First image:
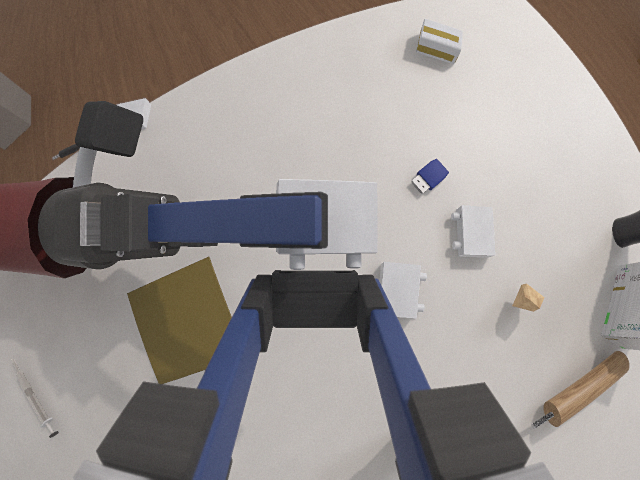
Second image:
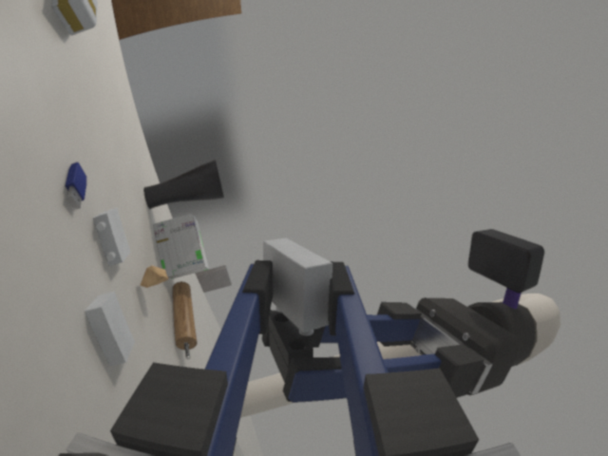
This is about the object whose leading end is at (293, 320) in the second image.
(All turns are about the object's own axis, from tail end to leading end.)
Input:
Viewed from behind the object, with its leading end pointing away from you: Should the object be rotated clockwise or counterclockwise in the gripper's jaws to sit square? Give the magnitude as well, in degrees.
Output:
30 deg clockwise
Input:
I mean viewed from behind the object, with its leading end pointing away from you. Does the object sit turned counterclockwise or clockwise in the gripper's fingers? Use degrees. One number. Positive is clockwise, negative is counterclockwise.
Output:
-30
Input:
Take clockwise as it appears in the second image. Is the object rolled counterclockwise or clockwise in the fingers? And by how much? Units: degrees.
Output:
30 deg counterclockwise
